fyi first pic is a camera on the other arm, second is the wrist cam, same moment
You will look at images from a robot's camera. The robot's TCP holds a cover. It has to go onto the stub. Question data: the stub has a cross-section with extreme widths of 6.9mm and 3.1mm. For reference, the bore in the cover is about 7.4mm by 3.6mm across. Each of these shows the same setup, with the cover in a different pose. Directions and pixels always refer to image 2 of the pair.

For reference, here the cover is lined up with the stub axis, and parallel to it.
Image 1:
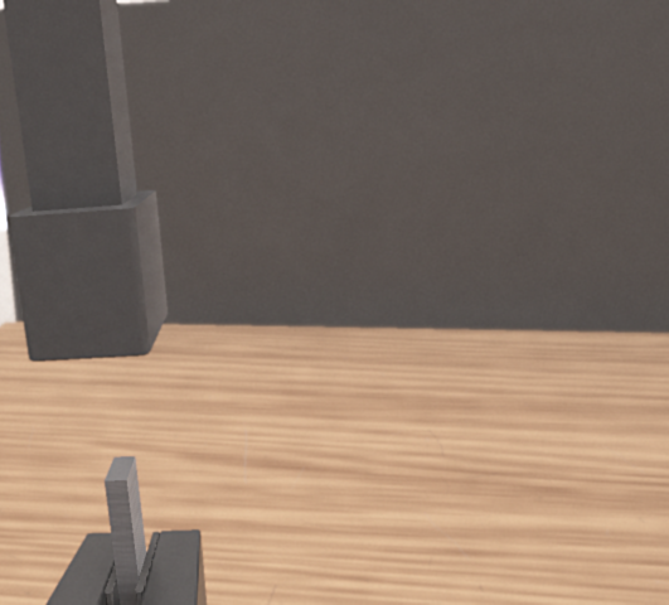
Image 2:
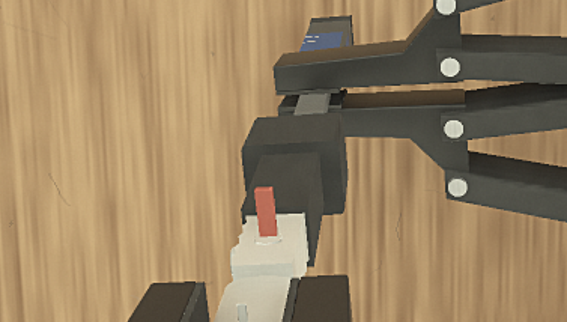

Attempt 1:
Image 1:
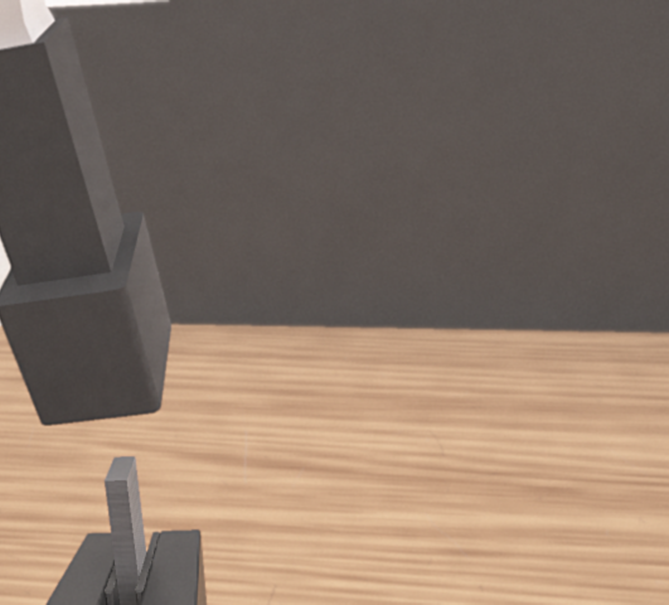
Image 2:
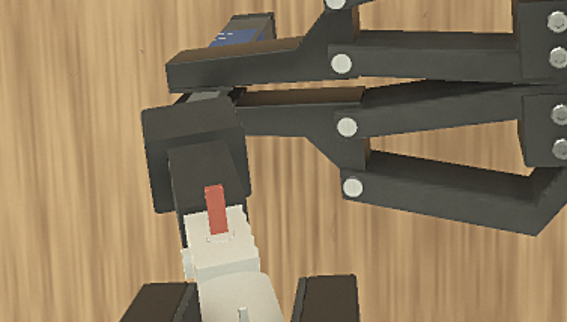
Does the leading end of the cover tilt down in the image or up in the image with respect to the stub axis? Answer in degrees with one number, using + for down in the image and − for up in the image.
-3.0
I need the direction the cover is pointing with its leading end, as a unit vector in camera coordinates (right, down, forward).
[-0.23, -0.25, 0.94]
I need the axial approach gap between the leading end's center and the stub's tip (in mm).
14.8 mm

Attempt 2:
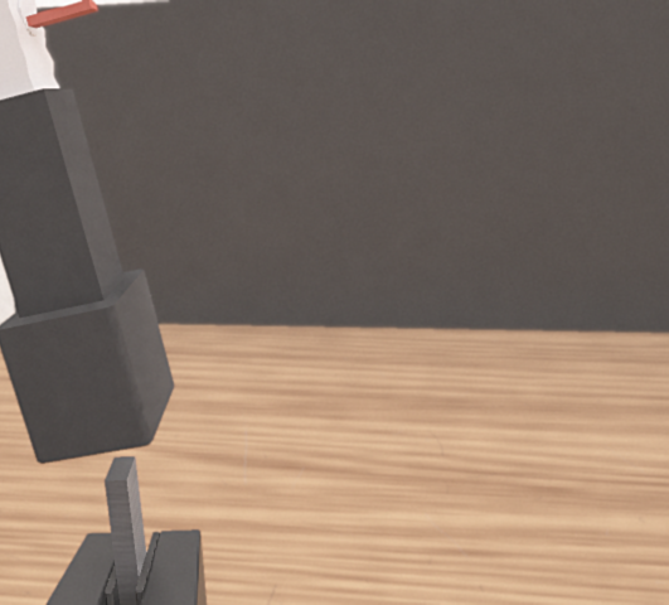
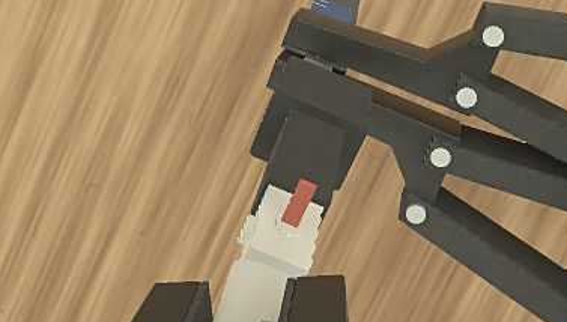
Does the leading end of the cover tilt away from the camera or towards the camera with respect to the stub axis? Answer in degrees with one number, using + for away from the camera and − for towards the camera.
-8.8
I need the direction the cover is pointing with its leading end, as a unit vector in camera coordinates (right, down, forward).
[0.13, -0.36, 0.93]
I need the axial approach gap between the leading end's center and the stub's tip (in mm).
7.8 mm

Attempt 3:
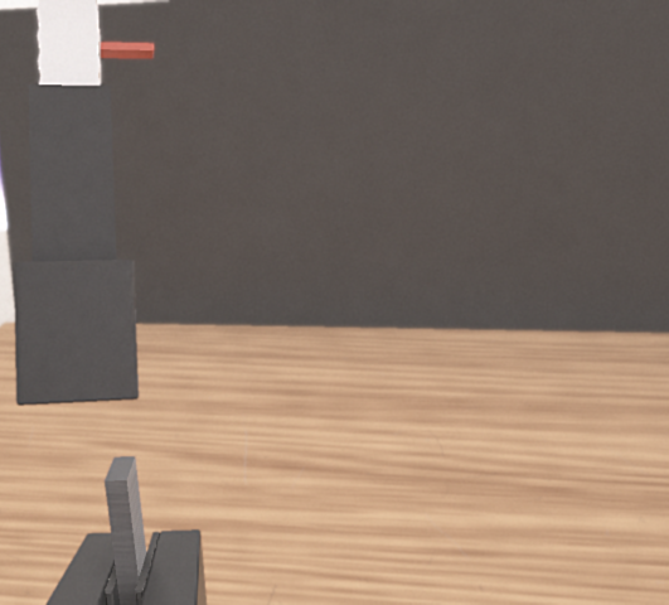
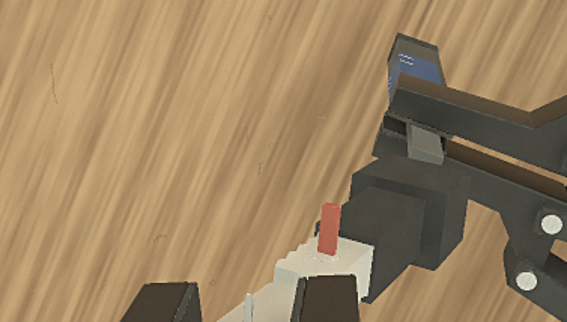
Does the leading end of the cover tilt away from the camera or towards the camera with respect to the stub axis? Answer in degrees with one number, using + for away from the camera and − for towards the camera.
+10.1
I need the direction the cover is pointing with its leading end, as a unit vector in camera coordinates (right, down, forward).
[0.42, -0.07, 0.90]
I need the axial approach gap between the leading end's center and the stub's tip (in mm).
10.1 mm

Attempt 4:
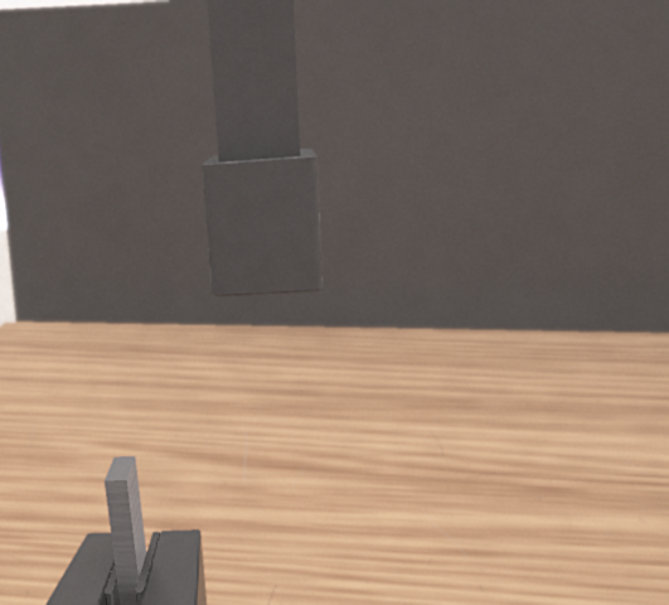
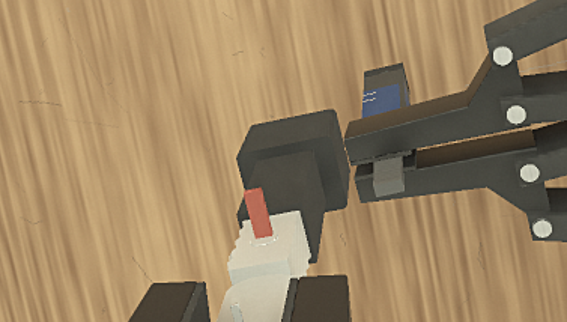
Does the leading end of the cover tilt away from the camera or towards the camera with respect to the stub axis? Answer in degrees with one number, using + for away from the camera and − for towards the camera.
+0.2
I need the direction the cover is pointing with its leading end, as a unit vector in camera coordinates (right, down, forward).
[0.08, -0.20, 0.98]
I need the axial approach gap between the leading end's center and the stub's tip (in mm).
22.1 mm

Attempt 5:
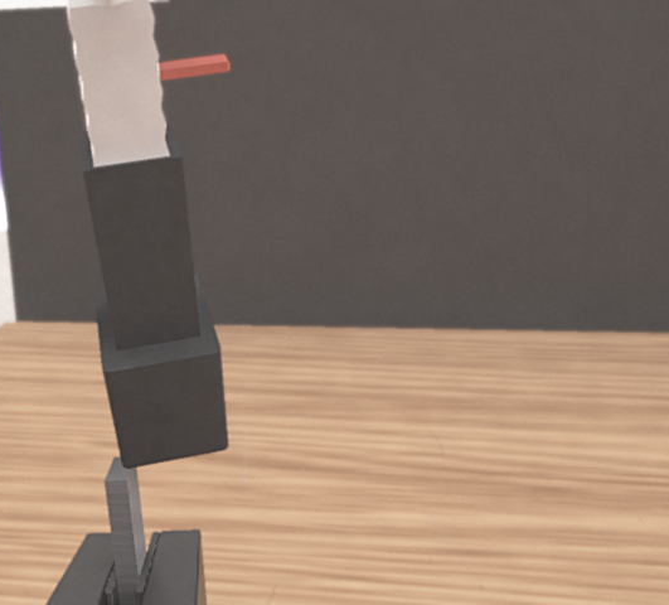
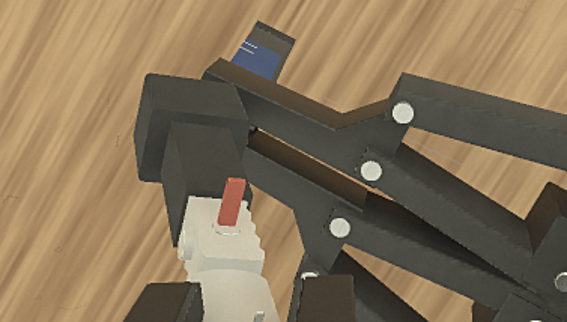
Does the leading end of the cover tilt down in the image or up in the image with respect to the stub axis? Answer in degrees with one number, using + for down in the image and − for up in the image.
-7.6
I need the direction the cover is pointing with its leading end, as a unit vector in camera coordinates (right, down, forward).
[-0.24, -0.33, 0.91]
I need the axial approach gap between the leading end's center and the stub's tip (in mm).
4.0 mm
